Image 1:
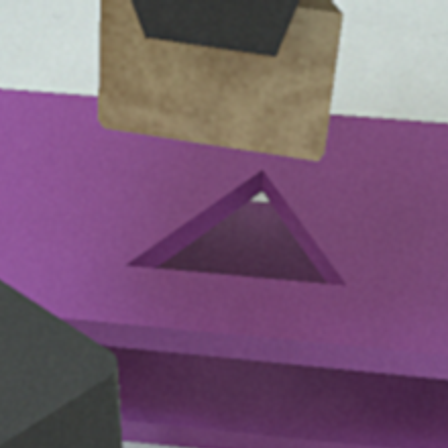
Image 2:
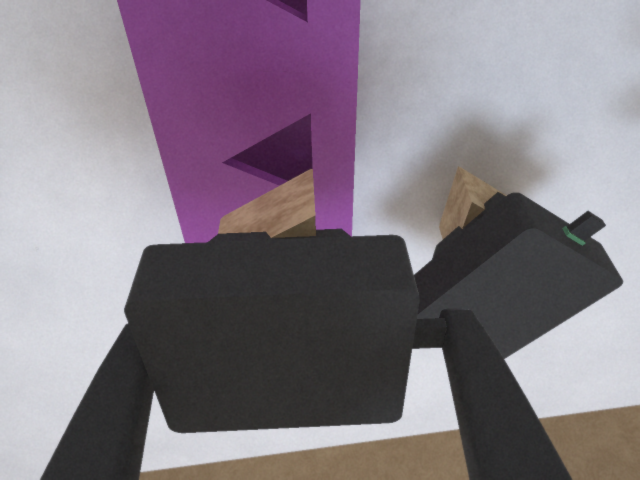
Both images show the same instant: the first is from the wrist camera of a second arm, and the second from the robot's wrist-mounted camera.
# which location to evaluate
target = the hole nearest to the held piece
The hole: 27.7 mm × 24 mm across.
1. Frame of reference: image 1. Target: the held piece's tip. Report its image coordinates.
(220, 112)
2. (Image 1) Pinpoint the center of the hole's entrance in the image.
(244, 238)
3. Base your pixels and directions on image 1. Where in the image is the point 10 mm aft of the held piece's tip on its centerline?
(226, 34)
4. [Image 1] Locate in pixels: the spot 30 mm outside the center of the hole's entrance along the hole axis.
(246, 17)
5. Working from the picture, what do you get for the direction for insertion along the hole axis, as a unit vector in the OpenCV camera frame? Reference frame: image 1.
[0.01, 0.71, 0.70]
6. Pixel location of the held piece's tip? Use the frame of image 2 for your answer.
(283, 213)
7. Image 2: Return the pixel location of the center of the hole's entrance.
(282, 160)
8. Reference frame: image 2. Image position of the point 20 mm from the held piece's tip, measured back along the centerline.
(282, 269)
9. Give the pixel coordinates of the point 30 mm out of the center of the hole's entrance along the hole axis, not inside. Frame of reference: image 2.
(280, 239)
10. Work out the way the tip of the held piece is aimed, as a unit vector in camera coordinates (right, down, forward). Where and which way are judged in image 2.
[-0.04, -0.64, 0.76]
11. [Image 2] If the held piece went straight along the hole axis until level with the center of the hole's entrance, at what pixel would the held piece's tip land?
(283, 169)
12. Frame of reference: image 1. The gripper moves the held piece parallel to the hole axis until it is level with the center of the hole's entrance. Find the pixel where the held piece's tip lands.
(221, 237)
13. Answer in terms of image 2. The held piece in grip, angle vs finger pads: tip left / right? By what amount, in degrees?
0 degrees
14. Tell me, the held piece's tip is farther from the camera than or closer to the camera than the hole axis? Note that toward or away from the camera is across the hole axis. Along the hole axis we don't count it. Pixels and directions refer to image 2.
farther
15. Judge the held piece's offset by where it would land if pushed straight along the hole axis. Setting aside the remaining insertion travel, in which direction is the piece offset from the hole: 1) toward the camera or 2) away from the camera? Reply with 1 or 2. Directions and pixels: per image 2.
2
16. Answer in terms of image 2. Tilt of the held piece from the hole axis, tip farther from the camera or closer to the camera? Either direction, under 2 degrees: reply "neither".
farther
